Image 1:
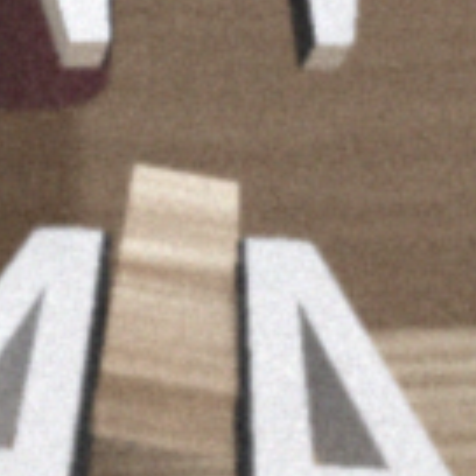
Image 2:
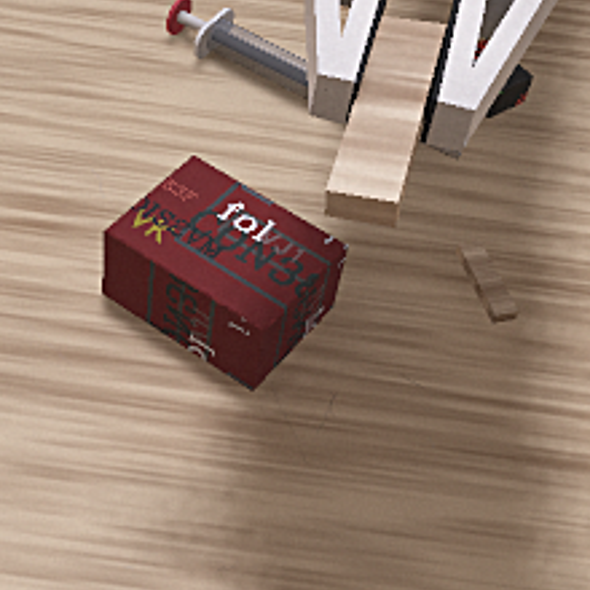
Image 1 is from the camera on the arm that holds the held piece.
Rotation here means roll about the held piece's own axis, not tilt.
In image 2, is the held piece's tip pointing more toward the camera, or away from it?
Toward

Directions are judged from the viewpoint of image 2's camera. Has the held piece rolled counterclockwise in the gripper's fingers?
Yes
